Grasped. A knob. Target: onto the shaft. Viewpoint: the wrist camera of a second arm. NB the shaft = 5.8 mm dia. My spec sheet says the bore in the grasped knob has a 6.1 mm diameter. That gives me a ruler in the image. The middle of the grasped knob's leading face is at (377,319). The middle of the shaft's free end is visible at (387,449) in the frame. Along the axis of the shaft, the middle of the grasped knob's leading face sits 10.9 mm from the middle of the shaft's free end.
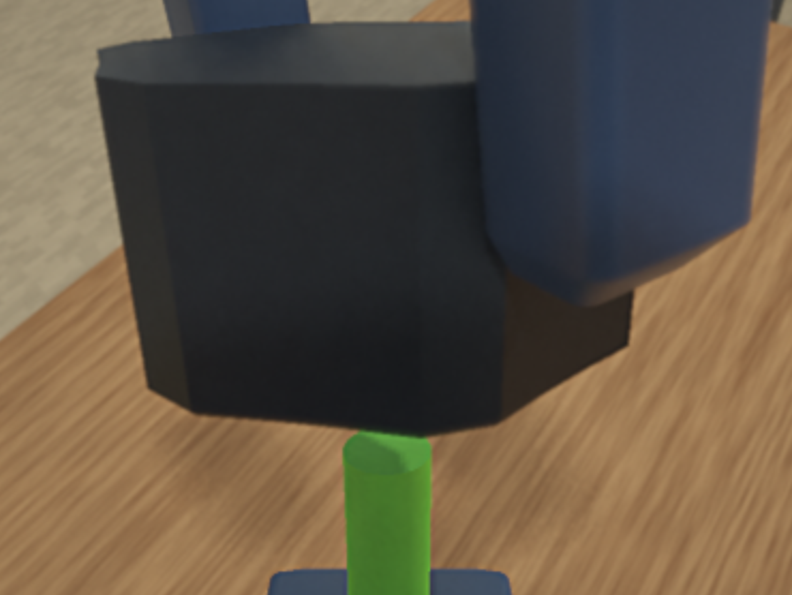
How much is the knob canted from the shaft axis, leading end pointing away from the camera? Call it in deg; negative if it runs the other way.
-2

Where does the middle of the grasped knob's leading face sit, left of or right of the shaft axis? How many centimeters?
0.05 cm left

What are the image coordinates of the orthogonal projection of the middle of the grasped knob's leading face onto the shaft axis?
(385,292)

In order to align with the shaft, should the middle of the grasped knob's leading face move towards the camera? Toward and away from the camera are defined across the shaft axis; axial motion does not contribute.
No

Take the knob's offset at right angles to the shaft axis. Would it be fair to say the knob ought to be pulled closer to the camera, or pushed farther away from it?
pushed

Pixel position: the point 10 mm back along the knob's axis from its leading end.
(370,133)

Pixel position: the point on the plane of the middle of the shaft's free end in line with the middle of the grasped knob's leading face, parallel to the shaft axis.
(380,483)

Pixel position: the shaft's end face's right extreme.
(431,448)

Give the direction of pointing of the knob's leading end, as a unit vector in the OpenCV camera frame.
[0.03, 0.89, 0.45]

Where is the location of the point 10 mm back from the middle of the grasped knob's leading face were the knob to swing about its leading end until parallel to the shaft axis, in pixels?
(374,134)
